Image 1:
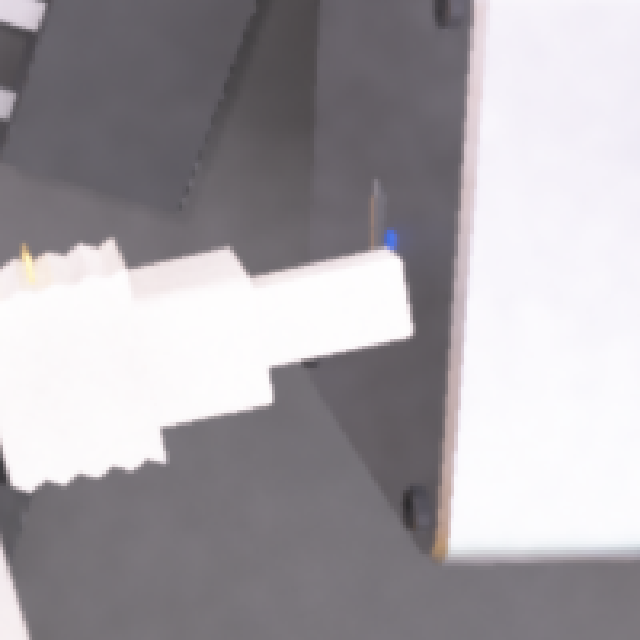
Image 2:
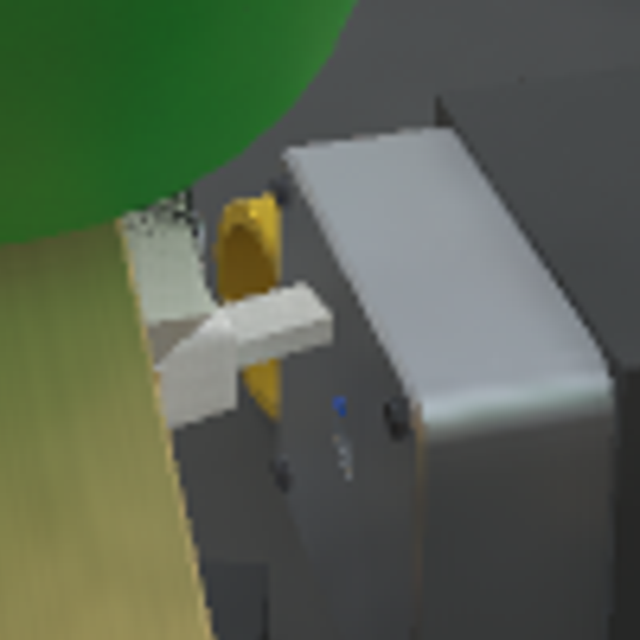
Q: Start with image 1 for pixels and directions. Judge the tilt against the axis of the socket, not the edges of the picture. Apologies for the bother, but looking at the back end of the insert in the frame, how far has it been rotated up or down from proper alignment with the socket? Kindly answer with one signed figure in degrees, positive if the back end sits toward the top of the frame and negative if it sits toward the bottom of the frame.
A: -10.7°
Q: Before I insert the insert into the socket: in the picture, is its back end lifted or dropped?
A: Dropped
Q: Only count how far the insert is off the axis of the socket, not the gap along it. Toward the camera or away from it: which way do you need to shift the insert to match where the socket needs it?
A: Away
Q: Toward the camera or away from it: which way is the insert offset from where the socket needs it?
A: Toward
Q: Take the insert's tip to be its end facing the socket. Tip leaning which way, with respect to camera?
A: Toward the camera.
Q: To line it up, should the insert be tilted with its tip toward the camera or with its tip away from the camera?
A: Tilt it 3.4° with its tip away from the camera.
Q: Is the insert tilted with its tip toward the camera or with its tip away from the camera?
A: It's tilted 3.4° with its tip toward the camera.
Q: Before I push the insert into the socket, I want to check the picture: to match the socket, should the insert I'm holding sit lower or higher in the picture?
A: higher
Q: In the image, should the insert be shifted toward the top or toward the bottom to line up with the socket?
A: Toward the top
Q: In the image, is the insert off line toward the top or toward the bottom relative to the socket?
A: Toward the bottom
